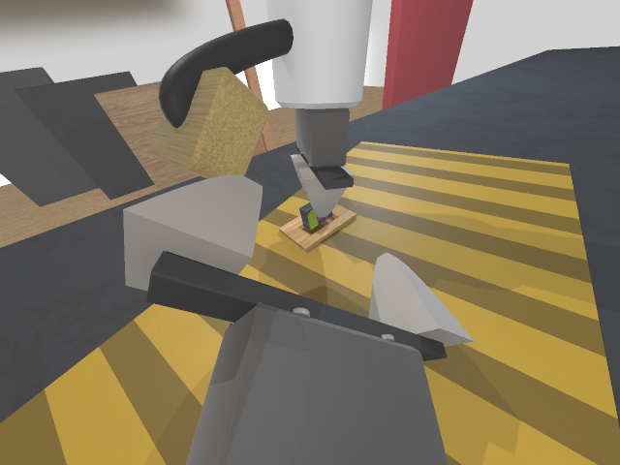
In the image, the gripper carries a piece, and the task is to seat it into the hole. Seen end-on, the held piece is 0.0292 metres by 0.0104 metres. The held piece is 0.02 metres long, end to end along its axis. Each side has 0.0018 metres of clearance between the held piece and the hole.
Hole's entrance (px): [318, 221]
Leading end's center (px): [318, 221]
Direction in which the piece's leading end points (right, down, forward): [0.17, 0.76, 0.62]
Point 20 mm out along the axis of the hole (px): [316, 204]
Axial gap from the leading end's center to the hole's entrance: 1 mm
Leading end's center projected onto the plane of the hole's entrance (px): [318, 221]

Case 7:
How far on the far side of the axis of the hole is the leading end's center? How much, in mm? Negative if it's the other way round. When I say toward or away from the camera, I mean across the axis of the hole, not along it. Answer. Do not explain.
+1

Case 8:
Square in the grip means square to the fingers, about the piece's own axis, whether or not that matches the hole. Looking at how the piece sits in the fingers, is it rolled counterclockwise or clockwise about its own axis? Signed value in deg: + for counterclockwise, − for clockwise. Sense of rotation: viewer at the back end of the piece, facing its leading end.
+27

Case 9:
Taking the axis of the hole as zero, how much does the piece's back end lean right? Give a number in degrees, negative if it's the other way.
-3

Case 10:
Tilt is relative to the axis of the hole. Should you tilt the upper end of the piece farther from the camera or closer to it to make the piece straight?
closer

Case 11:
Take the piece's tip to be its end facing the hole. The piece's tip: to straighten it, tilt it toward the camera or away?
Away, by 4°.

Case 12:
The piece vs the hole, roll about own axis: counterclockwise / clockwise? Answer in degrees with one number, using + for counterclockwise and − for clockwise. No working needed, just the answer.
+1

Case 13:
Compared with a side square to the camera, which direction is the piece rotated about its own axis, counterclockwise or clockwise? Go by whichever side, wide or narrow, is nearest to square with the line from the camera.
Counterclockwise
